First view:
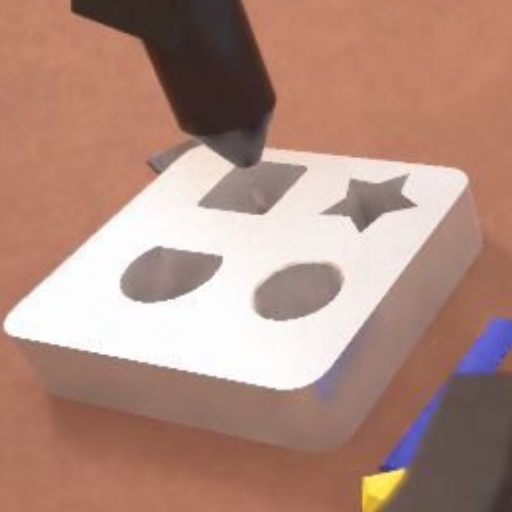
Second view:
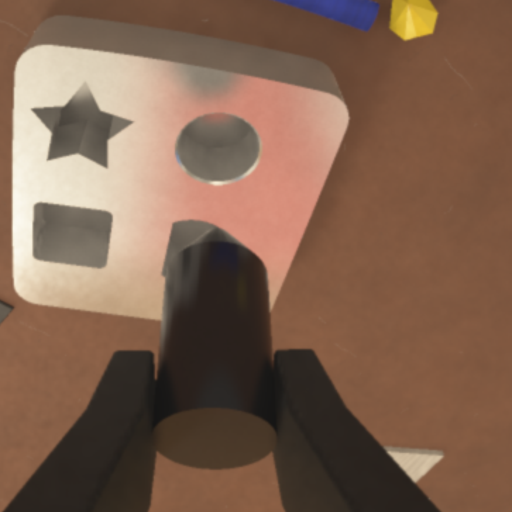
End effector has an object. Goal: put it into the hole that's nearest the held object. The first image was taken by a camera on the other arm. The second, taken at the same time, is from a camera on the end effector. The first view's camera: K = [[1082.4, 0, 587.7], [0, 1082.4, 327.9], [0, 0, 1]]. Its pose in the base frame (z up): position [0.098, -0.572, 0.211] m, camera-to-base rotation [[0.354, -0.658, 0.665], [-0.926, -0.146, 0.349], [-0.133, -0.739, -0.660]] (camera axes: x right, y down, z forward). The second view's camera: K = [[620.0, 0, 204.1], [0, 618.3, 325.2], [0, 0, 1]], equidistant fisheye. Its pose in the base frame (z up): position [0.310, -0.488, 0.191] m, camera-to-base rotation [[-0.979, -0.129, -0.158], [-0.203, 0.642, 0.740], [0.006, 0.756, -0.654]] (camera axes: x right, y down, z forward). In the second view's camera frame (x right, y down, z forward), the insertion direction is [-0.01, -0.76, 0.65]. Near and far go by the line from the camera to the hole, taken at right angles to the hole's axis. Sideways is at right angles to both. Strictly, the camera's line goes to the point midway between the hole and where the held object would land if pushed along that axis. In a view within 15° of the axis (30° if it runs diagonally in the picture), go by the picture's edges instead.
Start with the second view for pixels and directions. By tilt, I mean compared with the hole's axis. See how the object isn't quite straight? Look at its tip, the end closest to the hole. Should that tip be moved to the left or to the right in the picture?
Left
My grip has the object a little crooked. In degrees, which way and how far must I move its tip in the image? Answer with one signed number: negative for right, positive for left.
2°
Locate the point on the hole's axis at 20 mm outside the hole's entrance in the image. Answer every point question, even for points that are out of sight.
(220,187)
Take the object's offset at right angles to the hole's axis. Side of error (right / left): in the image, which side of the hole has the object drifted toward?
Left
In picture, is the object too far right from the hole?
No
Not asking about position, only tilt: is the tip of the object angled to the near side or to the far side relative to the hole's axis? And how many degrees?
Near side, 1°
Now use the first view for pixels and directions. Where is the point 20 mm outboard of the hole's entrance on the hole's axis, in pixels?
(274,233)
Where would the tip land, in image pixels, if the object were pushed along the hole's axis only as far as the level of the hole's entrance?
(298,285)
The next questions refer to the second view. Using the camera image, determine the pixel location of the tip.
(217,238)
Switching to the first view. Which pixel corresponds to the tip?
(248,161)
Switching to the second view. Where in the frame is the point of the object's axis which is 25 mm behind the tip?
(216,308)
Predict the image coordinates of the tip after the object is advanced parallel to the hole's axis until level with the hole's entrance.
(214,150)
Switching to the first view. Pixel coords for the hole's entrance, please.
(297,288)
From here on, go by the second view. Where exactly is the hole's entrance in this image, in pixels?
(218,149)
